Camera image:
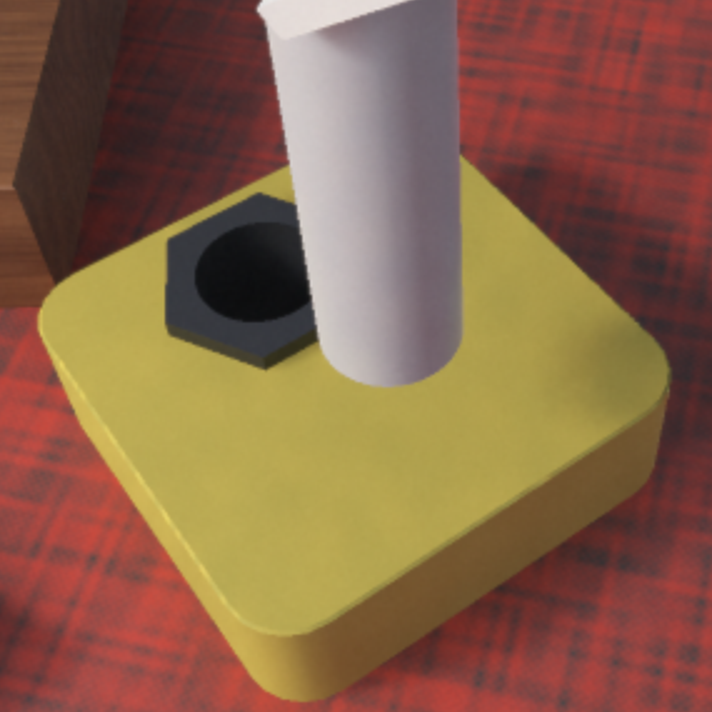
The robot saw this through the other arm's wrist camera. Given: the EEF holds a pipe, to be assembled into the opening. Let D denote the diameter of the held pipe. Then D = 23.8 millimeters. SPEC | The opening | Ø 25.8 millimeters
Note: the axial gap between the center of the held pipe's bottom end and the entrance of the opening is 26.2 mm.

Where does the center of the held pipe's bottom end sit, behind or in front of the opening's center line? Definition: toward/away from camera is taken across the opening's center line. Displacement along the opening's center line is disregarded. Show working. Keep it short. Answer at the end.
Tip at [391, 327], opening at [260, 270]
Gap along the axis ≈ 26.2 mm
Pushed straight in, it lands at [399, 417]
Its miss has a component of 166.4 px toward the viewer
Scale that way ≈ 4.2 px/mm
Offset = 166.4 / 4.2 = 39.6 mm
Final answer: In front
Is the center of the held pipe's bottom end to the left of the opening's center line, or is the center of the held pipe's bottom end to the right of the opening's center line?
Right
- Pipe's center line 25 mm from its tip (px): [381, 223]
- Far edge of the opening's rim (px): [254, 222]
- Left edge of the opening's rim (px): [194, 280]
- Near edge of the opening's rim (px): [267, 321]
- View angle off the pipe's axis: 38°
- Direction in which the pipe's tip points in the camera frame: [0.02, 0.58, 0.81]
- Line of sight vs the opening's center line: 42°
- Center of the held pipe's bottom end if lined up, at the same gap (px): [240, 175]
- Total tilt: 0°
